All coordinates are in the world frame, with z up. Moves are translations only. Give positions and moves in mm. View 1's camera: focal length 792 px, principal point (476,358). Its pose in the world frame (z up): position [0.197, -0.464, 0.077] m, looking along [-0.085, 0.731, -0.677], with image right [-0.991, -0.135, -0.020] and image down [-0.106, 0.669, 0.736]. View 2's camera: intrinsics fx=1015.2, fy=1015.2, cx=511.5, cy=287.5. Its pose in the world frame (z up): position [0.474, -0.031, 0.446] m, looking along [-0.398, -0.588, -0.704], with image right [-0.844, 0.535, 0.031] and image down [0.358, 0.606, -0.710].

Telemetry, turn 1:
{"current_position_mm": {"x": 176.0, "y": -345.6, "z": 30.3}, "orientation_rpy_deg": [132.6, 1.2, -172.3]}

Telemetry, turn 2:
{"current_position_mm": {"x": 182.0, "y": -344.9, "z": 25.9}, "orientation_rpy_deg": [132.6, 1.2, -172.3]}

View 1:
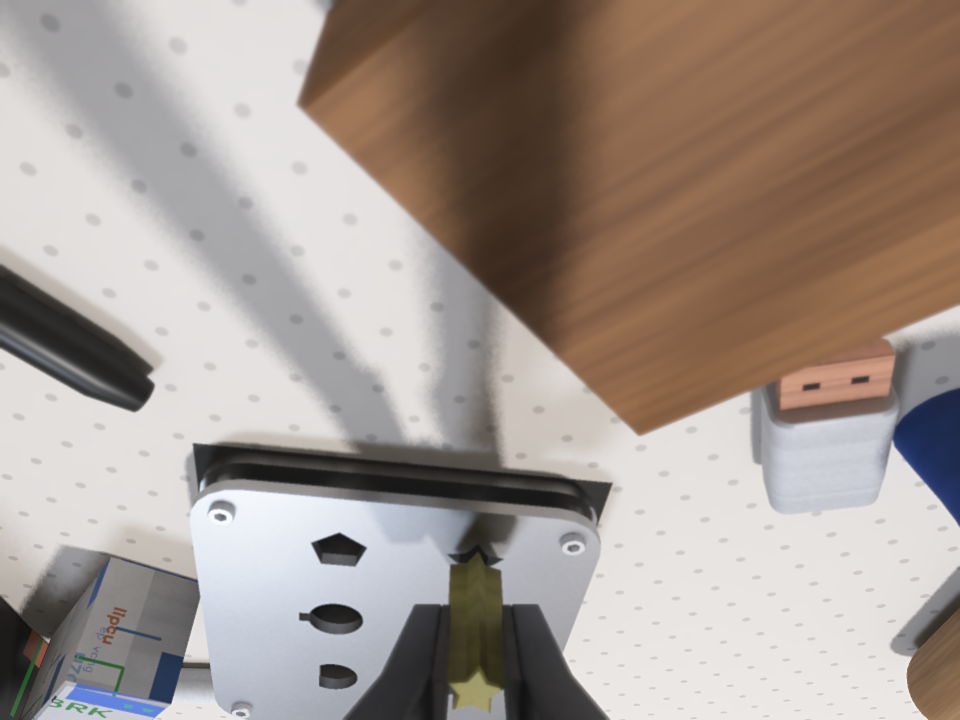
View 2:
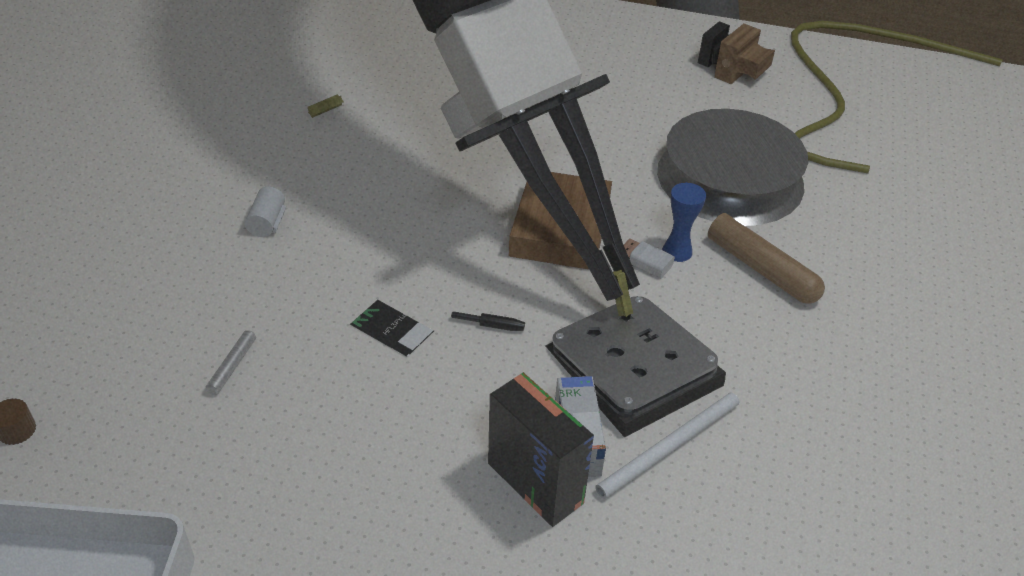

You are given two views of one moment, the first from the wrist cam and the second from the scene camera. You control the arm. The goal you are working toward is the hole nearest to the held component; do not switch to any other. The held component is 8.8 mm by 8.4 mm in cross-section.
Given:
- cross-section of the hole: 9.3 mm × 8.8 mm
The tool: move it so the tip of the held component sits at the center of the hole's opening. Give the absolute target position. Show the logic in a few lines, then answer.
Now at {"x": 182.0, "y": -344.9, "z": 25.9}
Move by {"x": 0.0, "y": 0.3, "z": -2.1}
x: 182.0 + 0.0 = 182.0
y: -344.9 + 0.3 = -344.6
z: 25.9 - 2.1 = 23.8
Final answer: {"x": 182.0, "y": -344.6, "z": 23.8}
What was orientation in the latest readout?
[132.6, 1.2, -172.3]
